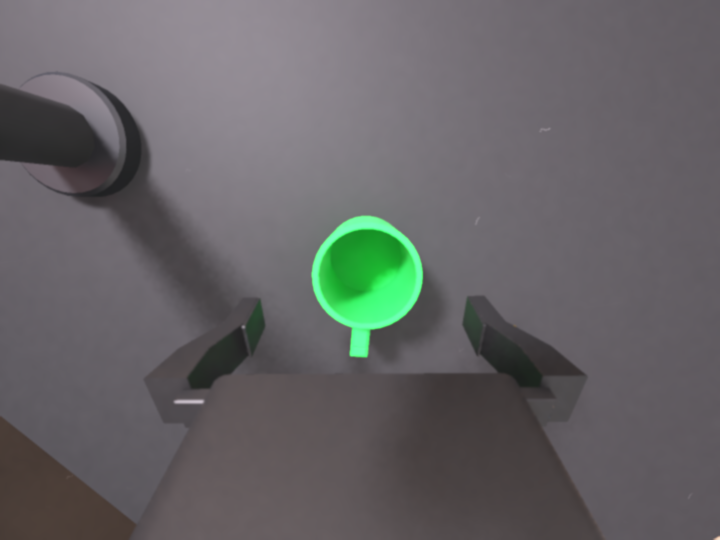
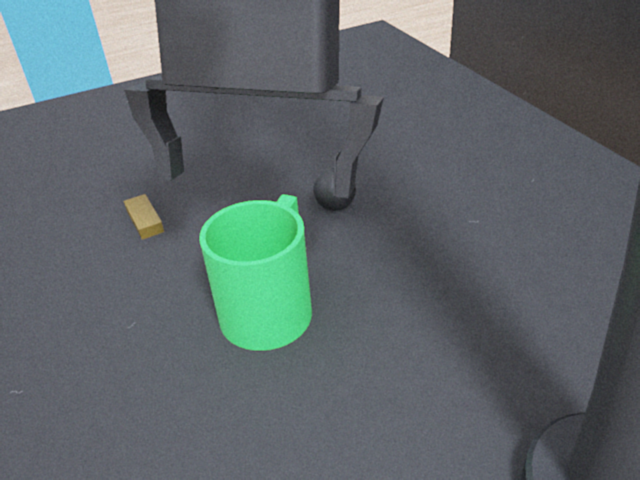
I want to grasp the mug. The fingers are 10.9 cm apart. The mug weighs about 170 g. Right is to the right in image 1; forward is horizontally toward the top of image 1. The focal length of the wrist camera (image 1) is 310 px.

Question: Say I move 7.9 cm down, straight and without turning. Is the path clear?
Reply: Yes.

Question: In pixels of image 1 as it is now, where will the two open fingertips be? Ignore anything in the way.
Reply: (294, 277) and (432, 276)
